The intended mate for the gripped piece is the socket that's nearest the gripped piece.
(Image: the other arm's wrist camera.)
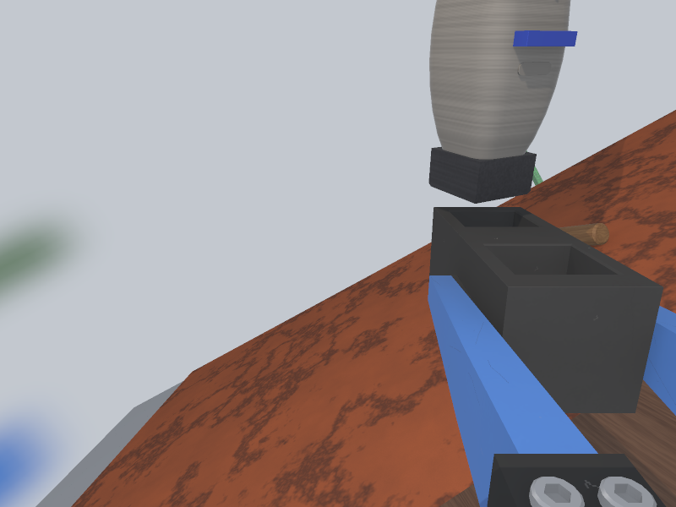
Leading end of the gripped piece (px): (477, 190)
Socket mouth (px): (492, 217)
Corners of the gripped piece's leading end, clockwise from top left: (430, 186), (479, 178), (527, 194), (475, 203)
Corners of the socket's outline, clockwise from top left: (449, 210), (514, 210), (541, 226), (466, 226)
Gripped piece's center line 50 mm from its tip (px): (496, 35)
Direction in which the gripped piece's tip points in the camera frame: [0.00, 0.91, 0.41]
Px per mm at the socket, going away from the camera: 0.6
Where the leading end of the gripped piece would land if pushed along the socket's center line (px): (475, 216)
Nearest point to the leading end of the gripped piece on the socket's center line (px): (494, 191)

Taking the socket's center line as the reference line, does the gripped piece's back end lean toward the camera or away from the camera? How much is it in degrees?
Toward, 6°

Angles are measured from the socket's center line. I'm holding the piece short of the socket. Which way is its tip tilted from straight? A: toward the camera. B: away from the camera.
B

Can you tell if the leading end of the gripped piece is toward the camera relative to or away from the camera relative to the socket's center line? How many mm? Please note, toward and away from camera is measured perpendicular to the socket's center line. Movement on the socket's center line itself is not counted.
Away, 1 mm

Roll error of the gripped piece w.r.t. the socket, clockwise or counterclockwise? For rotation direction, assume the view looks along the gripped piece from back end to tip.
Counterclockwise

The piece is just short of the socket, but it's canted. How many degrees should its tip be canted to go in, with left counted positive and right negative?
-2°

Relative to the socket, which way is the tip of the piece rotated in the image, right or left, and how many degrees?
Left, 2 degrees
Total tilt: 6°
